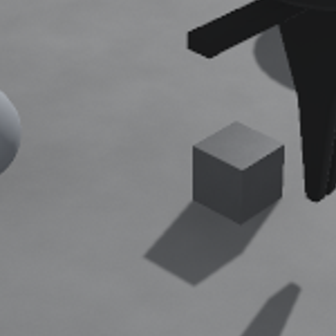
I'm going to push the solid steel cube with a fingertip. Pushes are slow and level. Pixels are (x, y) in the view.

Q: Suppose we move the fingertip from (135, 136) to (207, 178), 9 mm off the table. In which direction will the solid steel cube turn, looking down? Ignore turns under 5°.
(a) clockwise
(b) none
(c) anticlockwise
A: c
